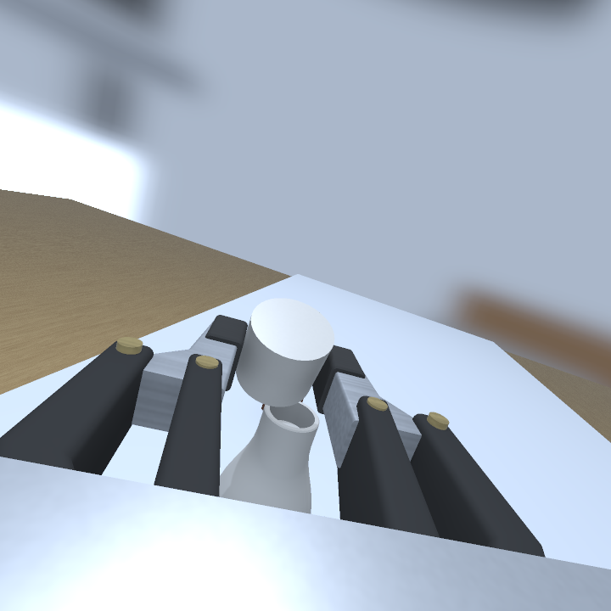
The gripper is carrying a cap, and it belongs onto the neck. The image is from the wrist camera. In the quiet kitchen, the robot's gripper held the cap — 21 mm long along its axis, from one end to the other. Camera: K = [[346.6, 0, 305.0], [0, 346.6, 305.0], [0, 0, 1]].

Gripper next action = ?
Tilt the cap's upper end 4° to the left and 23° further from the camera, pivoting on its lower end. Move the cap 9.7 mm to the right and 3.6 mm further from the camera. Then push it straight on.

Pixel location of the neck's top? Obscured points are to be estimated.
[292, 412]

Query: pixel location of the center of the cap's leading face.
[274, 373]

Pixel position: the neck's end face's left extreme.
[265, 403]

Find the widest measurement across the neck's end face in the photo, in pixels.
58

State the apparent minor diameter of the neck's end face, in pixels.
30

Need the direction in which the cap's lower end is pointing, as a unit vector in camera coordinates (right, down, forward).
[-0.31, 0.74, 0.60]

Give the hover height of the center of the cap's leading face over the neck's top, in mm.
13.2

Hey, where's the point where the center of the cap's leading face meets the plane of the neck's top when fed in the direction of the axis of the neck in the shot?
[262, 409]

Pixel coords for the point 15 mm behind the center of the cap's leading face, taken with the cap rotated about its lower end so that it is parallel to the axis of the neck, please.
[287, 331]
